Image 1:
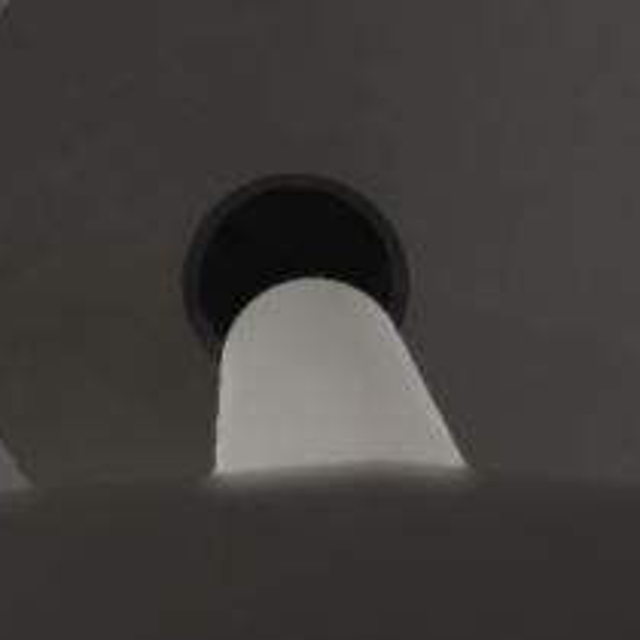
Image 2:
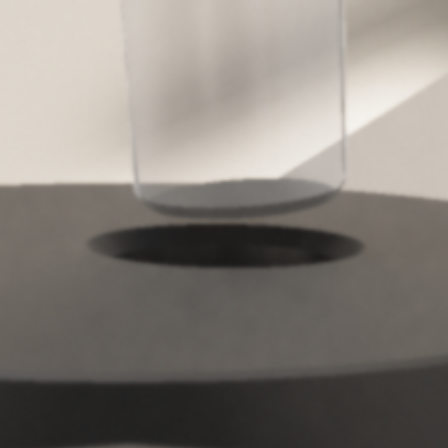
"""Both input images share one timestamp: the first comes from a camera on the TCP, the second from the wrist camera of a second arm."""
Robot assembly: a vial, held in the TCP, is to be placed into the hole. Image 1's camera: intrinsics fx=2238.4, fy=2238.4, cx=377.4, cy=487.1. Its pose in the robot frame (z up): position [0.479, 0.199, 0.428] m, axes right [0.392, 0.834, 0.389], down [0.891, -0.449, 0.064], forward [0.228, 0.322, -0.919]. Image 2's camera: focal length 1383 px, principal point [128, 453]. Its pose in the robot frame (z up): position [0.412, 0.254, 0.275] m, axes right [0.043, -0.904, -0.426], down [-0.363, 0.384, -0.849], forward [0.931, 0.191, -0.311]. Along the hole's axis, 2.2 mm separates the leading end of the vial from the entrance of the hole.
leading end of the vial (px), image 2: [240, 197]
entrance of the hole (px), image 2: [224, 243]
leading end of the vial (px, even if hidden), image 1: [313, 368]

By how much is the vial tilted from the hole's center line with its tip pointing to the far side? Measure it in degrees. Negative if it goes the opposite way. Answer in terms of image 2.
4.7

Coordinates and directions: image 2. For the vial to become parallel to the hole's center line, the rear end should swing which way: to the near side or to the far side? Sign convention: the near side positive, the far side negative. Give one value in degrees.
-4.7
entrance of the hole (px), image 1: [295, 286]

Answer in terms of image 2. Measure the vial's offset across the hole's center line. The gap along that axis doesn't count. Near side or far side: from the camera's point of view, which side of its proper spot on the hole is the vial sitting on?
Far side

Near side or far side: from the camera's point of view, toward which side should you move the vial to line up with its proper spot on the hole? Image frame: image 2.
Near side
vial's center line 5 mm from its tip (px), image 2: [237, 125]
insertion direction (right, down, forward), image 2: [0.00, 0.95, 0.31]
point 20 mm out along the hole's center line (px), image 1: [292, 344]
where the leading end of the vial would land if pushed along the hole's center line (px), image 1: [313, 361]
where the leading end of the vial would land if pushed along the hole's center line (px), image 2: [240, 229]
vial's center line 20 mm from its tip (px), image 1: [321, 409]
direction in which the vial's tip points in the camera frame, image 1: [-0.06, -0.20, 0.98]

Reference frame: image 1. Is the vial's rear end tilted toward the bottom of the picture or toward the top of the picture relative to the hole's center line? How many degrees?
5.9° up

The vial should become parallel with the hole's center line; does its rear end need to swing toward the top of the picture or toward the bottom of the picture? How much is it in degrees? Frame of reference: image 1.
5.9° down
